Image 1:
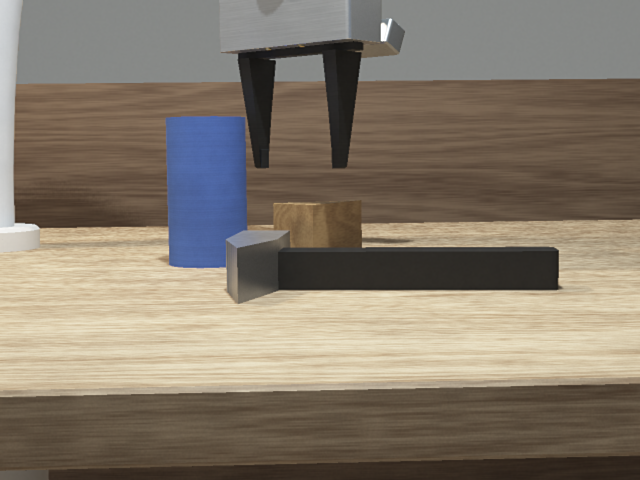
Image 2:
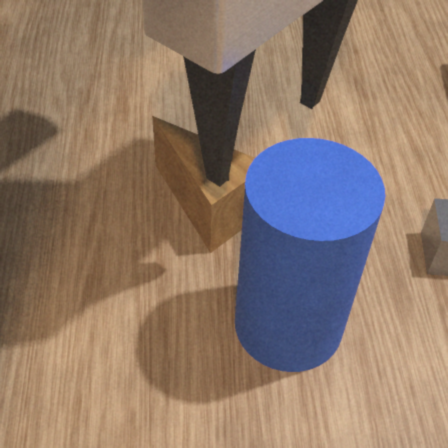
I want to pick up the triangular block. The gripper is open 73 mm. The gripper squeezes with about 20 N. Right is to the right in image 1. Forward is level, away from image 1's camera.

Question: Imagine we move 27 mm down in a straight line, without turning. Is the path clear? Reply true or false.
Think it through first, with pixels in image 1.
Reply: Path of the gripper's tip: (299, 168) to (299, 203)
Height above the table: 72 mm to 45 mm
Nothing is in the way.
Answer: true
